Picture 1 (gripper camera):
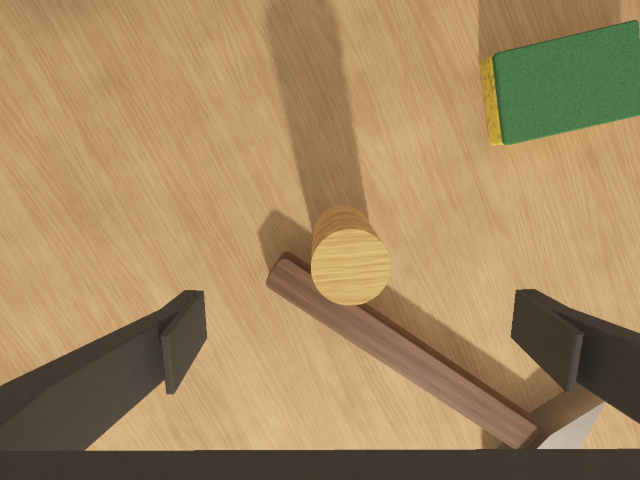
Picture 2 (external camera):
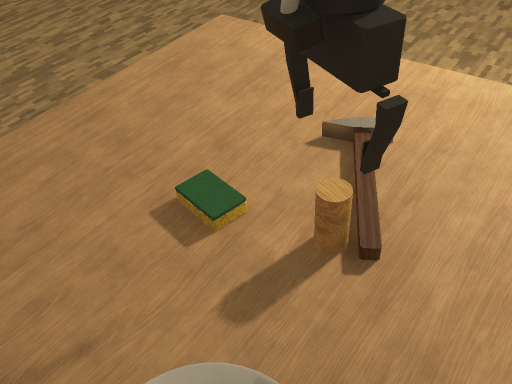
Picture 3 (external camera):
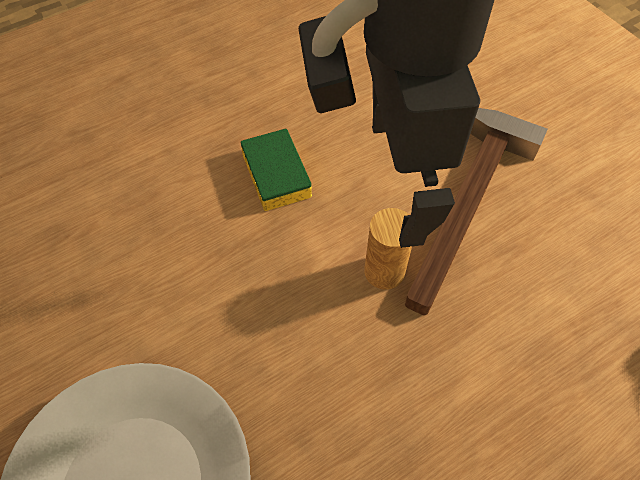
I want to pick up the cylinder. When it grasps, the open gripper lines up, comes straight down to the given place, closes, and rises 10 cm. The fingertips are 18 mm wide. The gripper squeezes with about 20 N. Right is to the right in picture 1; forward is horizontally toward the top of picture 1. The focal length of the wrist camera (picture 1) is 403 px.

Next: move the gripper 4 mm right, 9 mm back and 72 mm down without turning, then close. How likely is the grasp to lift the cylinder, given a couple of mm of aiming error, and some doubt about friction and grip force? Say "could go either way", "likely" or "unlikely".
could go either way

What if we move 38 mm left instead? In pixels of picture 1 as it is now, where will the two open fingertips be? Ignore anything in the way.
(99, 314) and (405, 313)

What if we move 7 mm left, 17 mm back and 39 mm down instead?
(217, 314) and (453, 313)
